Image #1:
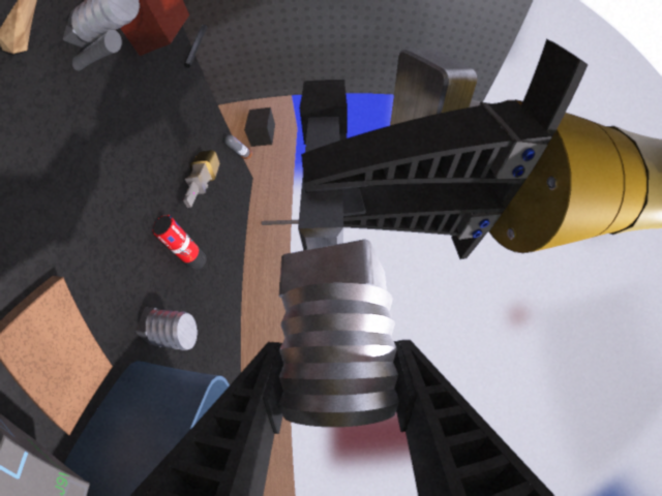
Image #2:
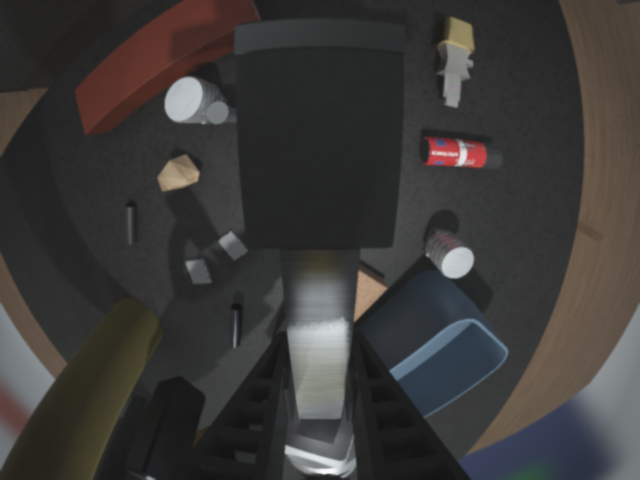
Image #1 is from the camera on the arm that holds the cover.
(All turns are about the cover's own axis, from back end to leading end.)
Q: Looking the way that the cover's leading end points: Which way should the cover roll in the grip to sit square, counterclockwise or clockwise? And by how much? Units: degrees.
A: clockwise, 18°
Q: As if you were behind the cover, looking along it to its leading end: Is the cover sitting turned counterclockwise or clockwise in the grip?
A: counterclockwise
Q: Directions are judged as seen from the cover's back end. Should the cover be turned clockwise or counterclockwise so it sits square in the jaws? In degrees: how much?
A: clockwise, 18°
